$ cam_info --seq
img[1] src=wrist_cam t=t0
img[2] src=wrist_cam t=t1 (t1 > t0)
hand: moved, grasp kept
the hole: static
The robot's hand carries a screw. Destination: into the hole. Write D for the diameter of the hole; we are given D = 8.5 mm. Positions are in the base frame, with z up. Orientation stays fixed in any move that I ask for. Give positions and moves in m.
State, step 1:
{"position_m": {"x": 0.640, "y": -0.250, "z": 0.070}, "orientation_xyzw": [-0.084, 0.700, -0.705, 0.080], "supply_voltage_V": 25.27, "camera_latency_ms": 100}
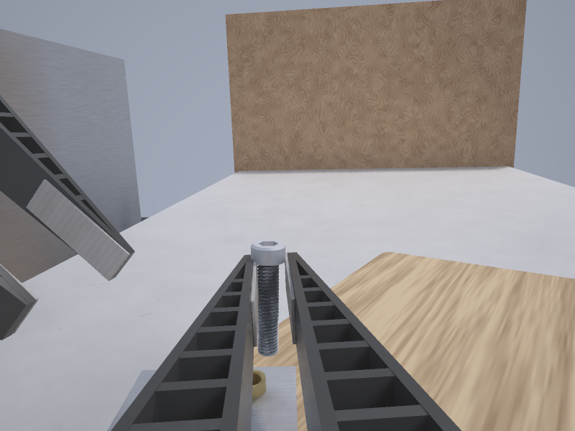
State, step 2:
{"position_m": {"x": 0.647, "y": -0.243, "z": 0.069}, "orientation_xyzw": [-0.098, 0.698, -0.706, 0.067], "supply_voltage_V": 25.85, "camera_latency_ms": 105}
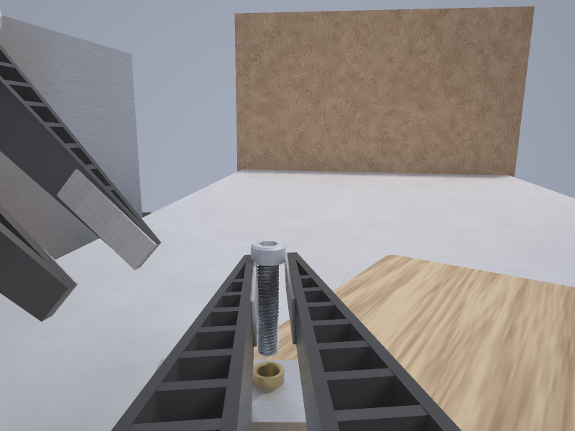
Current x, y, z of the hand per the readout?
{"x": 0.647, "y": -0.243, "z": 0.069}
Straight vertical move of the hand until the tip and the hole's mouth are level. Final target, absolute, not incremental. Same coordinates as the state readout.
{"x": 0.647, "y": -0.243, "z": 0.062}
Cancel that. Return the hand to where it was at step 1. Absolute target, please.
{"x": 0.640, "y": -0.250, "z": 0.070}
